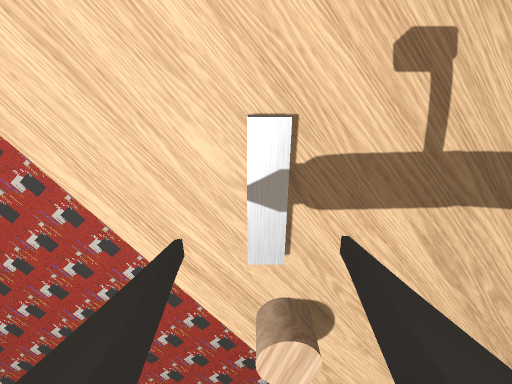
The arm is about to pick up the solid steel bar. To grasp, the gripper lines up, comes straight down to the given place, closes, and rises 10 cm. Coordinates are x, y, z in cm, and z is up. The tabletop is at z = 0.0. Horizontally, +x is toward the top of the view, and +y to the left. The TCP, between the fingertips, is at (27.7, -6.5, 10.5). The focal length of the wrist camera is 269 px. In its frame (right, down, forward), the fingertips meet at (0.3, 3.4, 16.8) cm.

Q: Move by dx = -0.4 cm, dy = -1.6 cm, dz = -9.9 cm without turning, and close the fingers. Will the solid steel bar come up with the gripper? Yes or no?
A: Yes

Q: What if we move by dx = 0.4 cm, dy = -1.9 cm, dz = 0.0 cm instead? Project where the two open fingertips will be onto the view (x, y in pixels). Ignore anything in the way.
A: (214, 242) and (372, 239)

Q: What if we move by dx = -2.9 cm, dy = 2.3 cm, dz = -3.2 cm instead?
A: (168, 256) and (294, 254)

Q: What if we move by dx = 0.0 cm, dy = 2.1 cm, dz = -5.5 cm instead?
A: (174, 209) and (294, 206)

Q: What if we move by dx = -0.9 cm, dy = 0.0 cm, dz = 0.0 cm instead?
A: (184, 259) and (338, 256)

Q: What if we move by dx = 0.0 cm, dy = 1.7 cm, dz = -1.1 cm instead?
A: (162, 237) and (309, 235)

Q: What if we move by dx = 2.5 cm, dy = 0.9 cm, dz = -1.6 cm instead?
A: (172, 199) and (324, 196)

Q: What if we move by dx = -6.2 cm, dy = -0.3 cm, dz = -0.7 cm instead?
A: (198, 313) and (331, 311)
